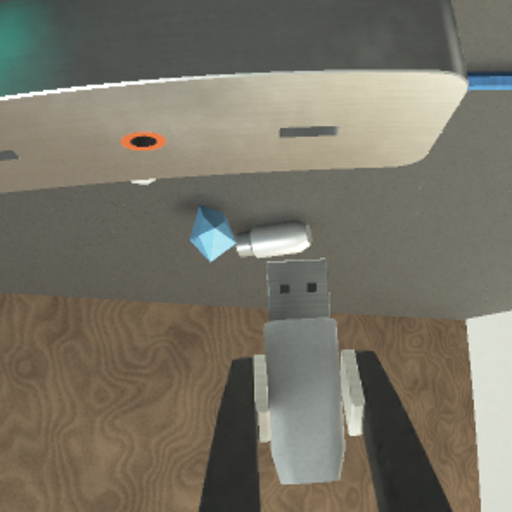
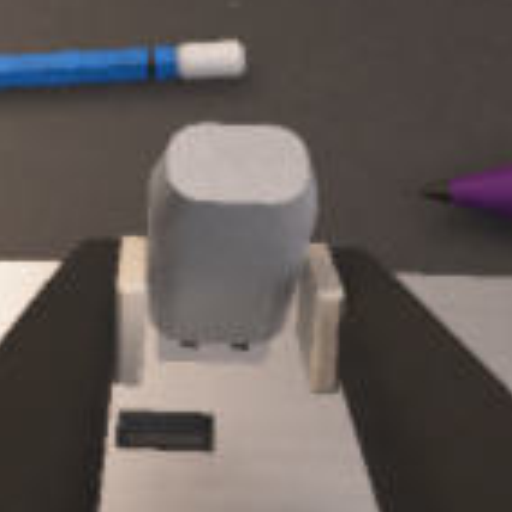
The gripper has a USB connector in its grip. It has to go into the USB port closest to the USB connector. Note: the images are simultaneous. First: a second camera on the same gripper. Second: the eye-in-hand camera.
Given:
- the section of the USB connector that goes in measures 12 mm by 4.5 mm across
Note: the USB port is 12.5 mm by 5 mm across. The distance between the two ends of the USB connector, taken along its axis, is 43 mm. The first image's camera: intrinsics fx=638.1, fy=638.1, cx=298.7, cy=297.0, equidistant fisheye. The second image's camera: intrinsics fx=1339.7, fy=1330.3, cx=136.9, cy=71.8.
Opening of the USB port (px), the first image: [309, 131]
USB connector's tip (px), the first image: [295, 262]
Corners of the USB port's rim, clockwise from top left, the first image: [279, 127], [340, 125], [337, 135], [279, 137]
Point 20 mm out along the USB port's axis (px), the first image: [316, 222]
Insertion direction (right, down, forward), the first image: [-0.07, -0.98, 0.17]
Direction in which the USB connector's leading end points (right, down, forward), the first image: [-0.06, -0.98, 0.17]
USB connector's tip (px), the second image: [211, 343]
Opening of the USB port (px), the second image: [165, 430]
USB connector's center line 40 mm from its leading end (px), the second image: [235, 181]
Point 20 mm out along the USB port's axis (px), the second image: [167, 380]
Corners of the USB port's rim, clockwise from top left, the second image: [117, 409], [215, 413], [214, 452], [115, 448]
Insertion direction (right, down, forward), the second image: [0.00, 0.52, 0.86]
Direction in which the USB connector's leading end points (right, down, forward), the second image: [0.00, 0.52, 0.86]
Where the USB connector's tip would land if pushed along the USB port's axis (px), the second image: [202, 418]
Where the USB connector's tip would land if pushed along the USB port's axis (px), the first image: [286, 136]
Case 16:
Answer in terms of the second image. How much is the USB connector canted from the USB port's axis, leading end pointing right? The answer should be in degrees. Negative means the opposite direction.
0
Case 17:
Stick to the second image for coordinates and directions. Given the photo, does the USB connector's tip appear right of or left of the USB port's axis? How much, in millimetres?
Right, 4.5 mm
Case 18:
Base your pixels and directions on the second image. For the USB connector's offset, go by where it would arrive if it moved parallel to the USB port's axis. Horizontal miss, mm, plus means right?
4.5 mm
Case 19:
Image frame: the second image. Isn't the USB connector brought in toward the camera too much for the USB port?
No
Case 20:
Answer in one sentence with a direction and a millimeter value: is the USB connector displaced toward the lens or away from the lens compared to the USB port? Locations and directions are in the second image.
It is displaced 2.1 mm away from the lens.
